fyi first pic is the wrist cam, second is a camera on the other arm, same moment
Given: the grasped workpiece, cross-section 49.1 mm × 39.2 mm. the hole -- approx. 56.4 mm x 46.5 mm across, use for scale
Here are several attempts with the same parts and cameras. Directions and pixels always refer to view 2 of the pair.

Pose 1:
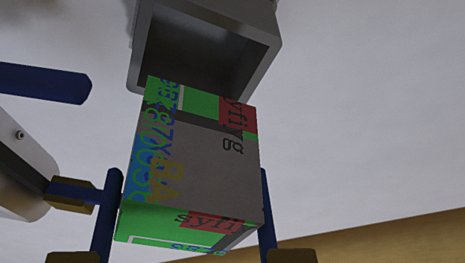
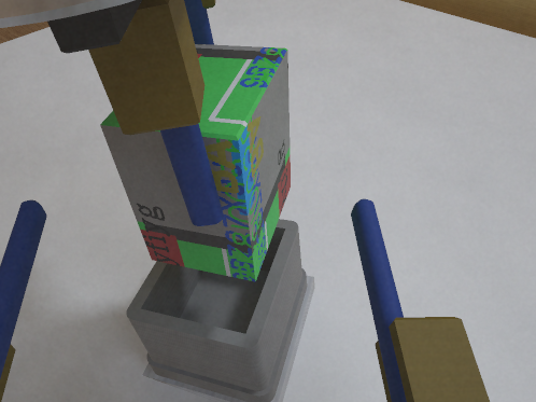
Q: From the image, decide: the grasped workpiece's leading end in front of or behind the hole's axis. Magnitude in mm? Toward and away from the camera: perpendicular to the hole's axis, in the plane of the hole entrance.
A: 5.0 mm in front

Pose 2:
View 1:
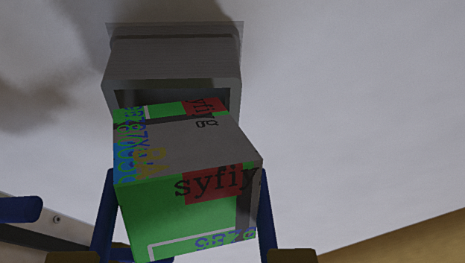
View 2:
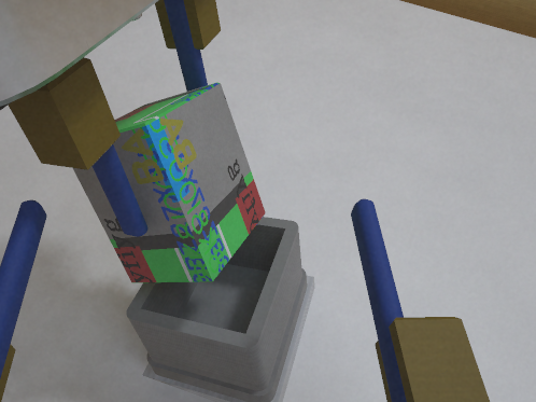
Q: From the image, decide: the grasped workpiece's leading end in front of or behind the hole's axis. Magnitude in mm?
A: 0.0 mm
